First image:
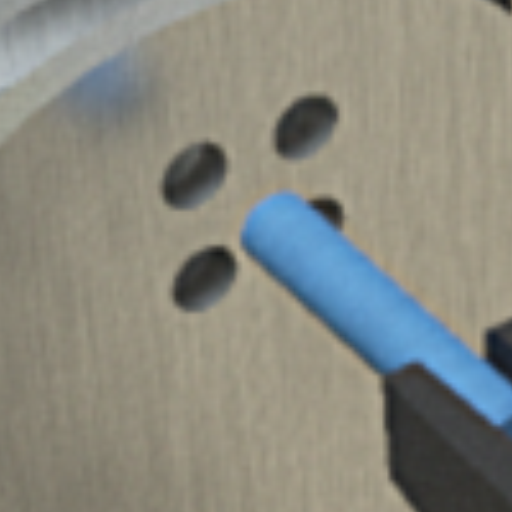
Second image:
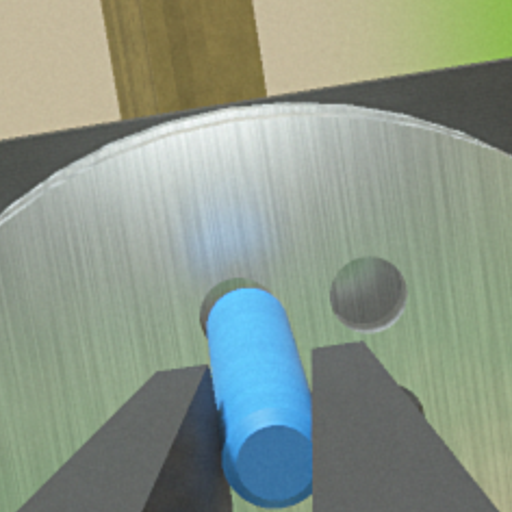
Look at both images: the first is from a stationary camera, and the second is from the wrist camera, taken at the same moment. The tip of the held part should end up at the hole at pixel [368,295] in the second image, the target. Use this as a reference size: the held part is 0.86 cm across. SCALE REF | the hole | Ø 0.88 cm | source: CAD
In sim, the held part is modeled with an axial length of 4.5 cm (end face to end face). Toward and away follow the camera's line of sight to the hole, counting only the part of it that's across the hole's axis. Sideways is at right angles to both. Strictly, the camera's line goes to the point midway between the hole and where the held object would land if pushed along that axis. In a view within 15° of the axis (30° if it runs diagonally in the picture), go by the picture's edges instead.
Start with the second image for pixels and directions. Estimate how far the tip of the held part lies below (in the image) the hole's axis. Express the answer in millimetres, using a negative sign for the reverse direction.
0.5
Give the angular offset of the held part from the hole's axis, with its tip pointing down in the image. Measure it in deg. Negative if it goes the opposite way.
-2.6
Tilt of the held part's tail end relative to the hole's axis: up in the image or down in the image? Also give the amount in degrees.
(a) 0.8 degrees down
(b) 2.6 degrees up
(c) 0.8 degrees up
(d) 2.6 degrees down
d
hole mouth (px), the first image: (305, 127)
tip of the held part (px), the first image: (268, 220)
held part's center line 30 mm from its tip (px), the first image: (427, 364)
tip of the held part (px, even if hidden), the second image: (247, 325)
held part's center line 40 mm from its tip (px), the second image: (272, 444)
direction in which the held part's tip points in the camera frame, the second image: [-0.06, -0.25, 0.97]
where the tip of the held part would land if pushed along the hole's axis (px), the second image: (242, 300)
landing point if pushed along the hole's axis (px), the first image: (198, 162)
